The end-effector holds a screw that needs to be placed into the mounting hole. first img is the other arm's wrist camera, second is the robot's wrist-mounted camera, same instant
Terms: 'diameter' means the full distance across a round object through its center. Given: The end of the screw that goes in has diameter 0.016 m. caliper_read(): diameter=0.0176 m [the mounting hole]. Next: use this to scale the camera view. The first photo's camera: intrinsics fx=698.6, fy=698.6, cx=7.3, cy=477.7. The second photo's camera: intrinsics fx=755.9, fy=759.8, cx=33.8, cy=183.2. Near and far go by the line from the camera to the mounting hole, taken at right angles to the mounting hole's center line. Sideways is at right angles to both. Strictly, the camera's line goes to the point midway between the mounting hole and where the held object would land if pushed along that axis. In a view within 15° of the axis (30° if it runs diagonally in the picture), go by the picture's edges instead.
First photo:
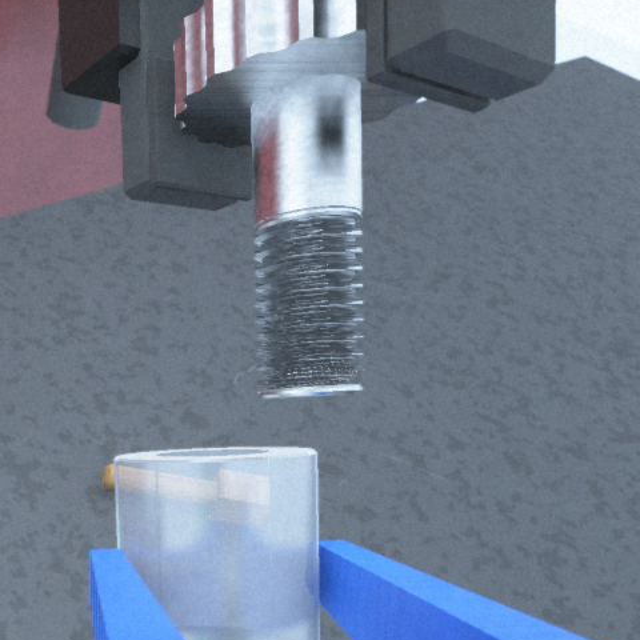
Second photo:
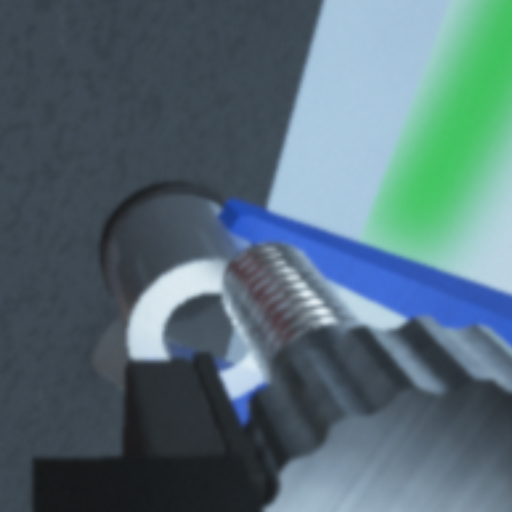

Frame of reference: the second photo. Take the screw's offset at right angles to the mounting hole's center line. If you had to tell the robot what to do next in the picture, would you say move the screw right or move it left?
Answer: I'd say move it left.

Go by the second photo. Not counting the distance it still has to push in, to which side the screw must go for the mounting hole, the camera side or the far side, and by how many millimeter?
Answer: To the far side, 9 mm.

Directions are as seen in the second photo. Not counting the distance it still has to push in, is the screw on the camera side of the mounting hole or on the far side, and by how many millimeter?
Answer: On the camera side, 9 mm.

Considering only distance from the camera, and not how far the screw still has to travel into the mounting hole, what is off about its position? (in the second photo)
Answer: It is too close to the camera
